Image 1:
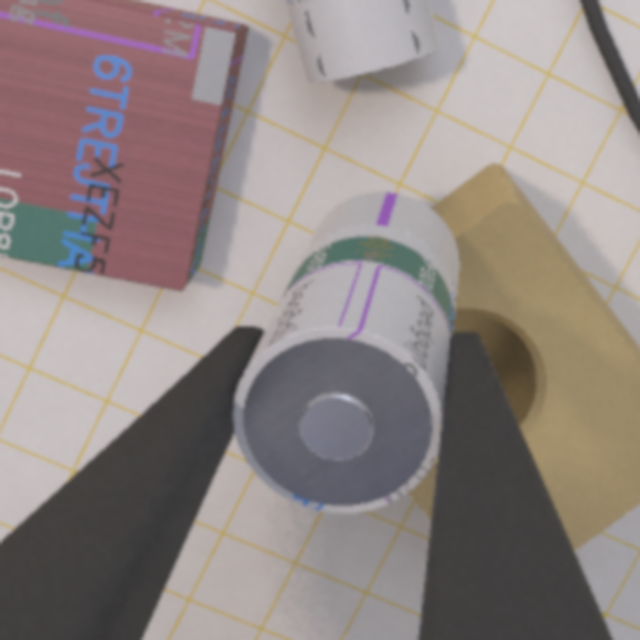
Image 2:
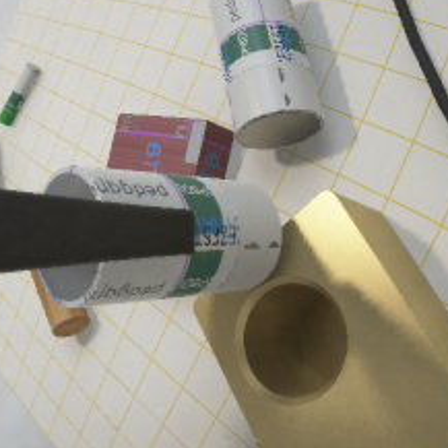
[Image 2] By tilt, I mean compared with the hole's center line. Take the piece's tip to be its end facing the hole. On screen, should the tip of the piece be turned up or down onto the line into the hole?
down
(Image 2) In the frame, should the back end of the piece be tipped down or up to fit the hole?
up
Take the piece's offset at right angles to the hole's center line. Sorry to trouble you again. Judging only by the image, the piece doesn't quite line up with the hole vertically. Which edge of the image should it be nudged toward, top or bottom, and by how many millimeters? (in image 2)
Bottom, 30.2 mm
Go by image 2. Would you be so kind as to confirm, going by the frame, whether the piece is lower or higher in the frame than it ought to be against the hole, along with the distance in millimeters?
Higher, 30.2 mm
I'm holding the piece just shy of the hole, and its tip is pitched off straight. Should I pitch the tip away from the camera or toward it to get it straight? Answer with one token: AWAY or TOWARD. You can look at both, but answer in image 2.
AWAY
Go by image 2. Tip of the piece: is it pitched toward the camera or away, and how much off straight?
Toward, 5°
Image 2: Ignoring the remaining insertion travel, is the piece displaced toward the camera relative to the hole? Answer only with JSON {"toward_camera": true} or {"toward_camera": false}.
{"toward_camera": false}
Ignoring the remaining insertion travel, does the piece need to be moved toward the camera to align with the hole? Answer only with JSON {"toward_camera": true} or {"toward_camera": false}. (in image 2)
{"toward_camera": true}
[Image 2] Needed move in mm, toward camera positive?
18.1 mm
